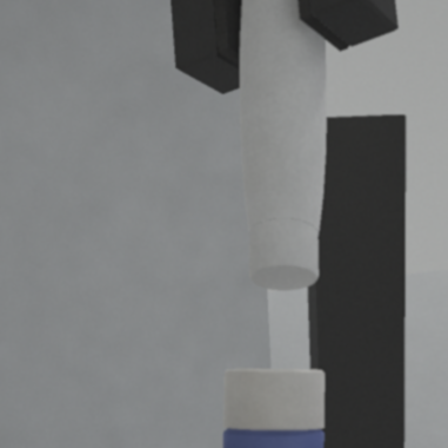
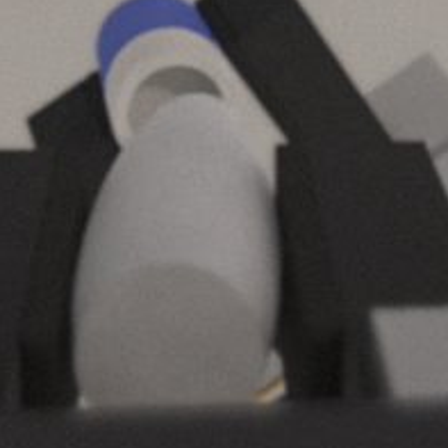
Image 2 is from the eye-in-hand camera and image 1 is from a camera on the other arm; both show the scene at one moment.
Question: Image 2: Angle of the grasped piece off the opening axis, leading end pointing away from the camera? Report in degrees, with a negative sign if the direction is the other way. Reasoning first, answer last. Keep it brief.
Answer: Leading end at (196, 142)
50 mm back along its center line: (180, 271)
If it were straight, that would be at (297, 413)
The difference has a component of 163.4 px toward the camera
At about 13.41 px/mm, that's 163.4 / 13.41 = 12.2 mm
Its tail end leans asin(12.2 / 50) = 14° that way, so its leading end points away from the camera
Answer: 14
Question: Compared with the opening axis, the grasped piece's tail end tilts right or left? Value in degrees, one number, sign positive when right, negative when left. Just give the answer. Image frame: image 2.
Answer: -5
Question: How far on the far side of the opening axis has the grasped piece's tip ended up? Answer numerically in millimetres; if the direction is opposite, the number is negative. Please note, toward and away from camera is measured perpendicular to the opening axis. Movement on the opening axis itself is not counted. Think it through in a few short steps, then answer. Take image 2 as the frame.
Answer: Image 2: leading end at (196, 142), opening at (176, 112)
Image 1: leading end at (283, 278), opening at (274, 369)
Let g be the gap along the axis, d the offset away from image 2's camera, and s the offset to the right in image 2
s ≈ 0.8 mm
In image 2 it looks 3.5 mm out along the axis: 0.36 g + 0.93 d - 0.01 s = 3.5
In image 1 it looks 13.2 mm out along the axis: 1.0 g + 0.02 d = 13.2
Solving: g = 13.2 mm, d = -1.3 mm
Answer: -1.3
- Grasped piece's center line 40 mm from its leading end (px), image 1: (283, 49)
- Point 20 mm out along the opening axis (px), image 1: (276, 230)
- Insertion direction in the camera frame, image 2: [-0.19, -0.21, 0.96]
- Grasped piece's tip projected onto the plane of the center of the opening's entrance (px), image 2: (179, 98)
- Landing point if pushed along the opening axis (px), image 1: (282, 369)
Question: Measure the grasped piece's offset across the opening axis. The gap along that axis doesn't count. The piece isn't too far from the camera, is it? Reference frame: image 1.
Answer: Yes, it is.
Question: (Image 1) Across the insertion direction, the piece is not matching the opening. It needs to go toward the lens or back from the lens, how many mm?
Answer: Toward the lens, 1.2 mm.
